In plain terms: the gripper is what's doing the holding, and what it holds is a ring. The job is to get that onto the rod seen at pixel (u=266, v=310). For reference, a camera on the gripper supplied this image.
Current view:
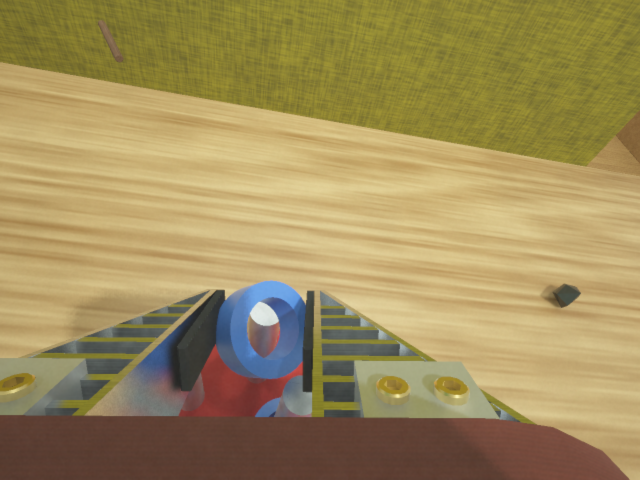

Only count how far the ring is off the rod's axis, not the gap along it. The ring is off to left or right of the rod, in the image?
Left
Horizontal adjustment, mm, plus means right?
2.5 mm
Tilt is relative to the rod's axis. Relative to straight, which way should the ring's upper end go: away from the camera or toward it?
Its upper end should go away from the camera.
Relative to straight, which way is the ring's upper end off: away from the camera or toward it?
Its upper end is off toward the camera.
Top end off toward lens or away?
toward
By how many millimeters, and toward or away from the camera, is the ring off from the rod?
13.0 mm toward the camera.
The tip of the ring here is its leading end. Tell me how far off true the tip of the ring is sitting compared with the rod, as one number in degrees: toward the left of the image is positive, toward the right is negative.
29.9°
